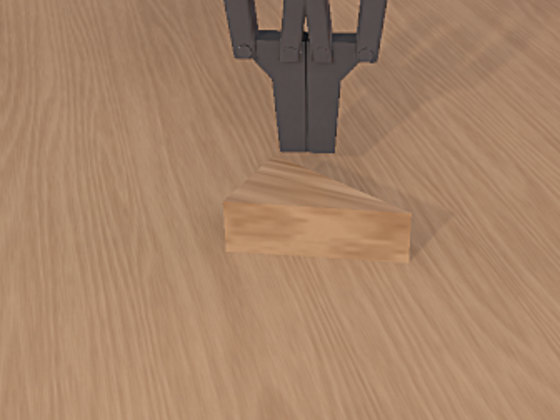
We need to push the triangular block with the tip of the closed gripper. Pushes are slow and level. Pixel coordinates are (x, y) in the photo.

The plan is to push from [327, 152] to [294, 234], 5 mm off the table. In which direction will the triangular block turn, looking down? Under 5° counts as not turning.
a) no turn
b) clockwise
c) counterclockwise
c
